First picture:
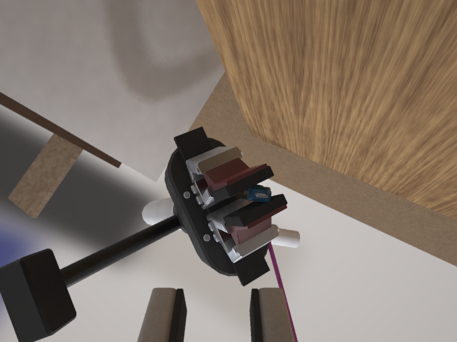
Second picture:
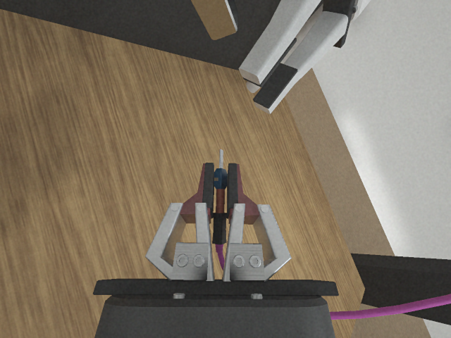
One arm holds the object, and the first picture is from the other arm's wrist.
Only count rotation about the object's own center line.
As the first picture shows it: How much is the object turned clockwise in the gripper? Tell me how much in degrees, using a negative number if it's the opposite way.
30

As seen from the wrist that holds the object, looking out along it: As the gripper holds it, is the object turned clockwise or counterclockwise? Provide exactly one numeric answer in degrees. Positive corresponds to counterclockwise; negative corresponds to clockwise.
30
